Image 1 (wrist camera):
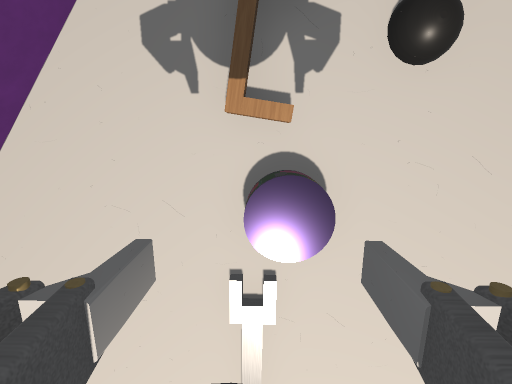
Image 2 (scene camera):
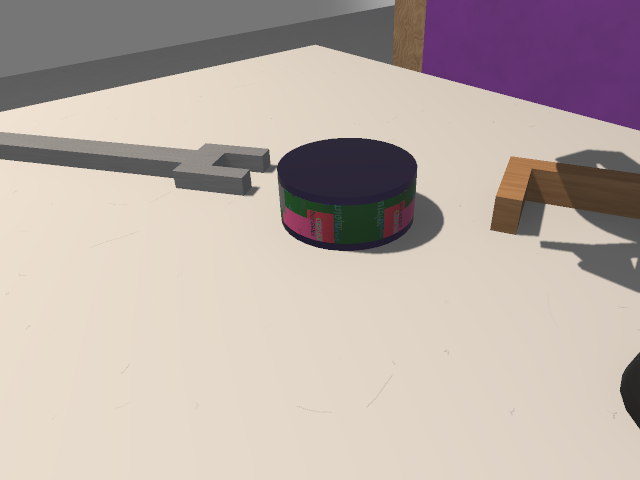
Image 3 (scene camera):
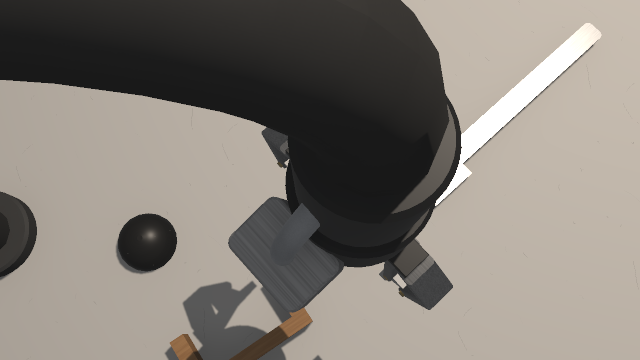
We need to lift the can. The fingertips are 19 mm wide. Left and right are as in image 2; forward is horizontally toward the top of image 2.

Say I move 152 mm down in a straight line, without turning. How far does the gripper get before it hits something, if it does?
About 136 mm
